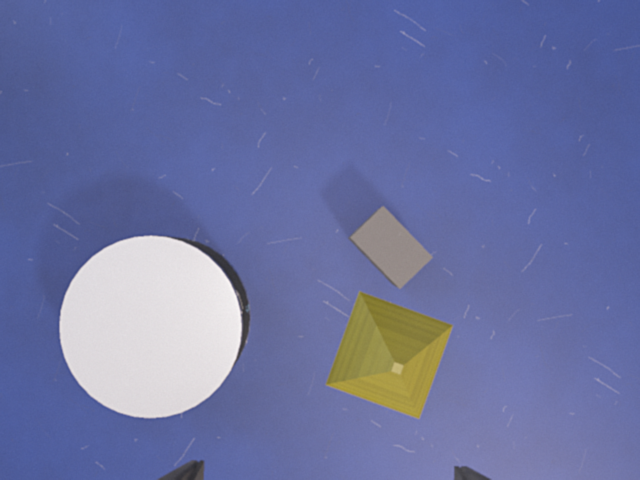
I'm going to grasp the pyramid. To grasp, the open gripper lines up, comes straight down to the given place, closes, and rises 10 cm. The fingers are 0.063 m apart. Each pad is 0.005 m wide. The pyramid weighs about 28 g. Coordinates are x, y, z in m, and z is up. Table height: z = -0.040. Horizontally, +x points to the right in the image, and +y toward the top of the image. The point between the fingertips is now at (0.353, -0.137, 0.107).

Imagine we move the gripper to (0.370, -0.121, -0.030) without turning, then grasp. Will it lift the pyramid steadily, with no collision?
No.
